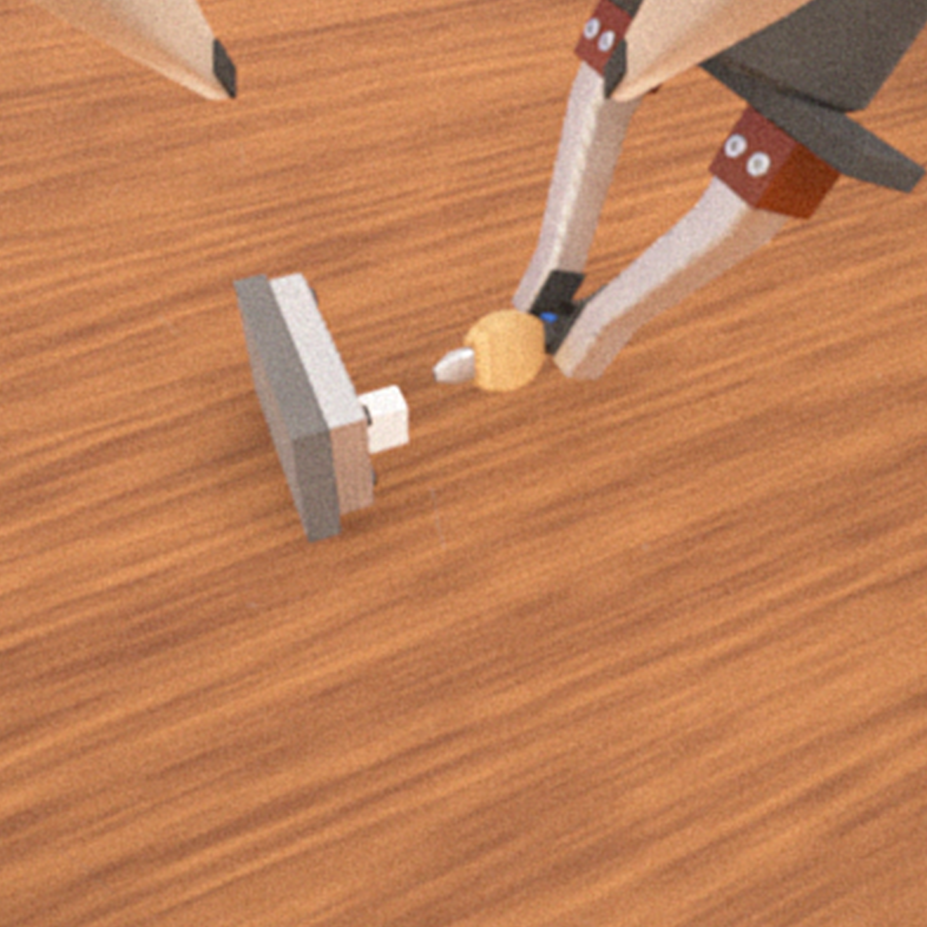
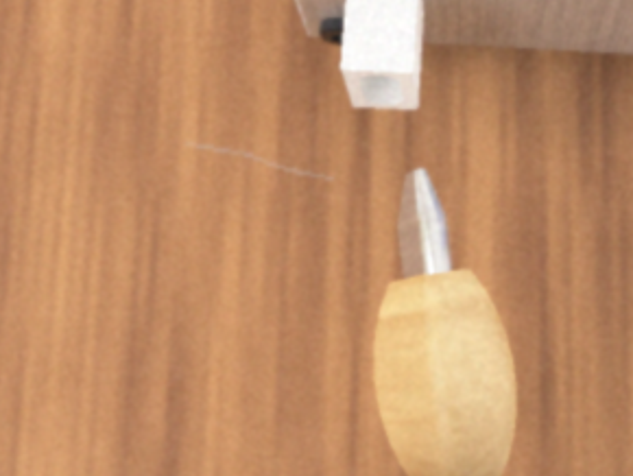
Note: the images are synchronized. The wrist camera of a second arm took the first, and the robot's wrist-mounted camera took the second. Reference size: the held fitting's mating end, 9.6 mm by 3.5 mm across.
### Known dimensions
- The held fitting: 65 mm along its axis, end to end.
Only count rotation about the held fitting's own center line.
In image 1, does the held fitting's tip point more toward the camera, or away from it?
toward
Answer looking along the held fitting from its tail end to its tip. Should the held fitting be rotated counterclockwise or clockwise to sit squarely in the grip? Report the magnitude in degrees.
counterclockwise, 22.3°
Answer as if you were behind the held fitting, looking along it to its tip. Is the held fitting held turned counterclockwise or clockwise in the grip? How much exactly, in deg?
clockwise, 22.3°
